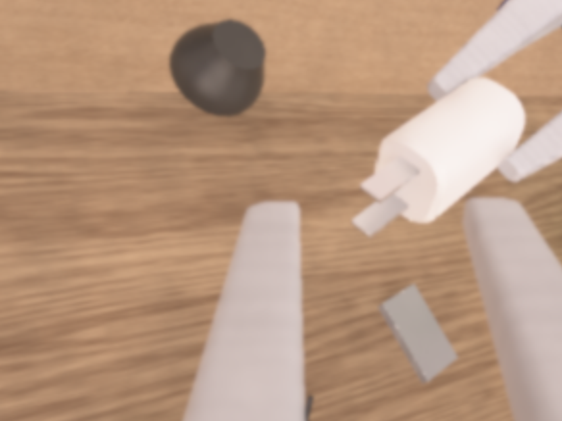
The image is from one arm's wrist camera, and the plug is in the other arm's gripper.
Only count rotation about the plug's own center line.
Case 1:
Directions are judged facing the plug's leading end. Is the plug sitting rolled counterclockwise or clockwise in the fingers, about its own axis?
Counterclockwise
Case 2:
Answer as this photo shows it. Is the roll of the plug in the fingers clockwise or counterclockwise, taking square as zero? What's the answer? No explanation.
Counterclockwise
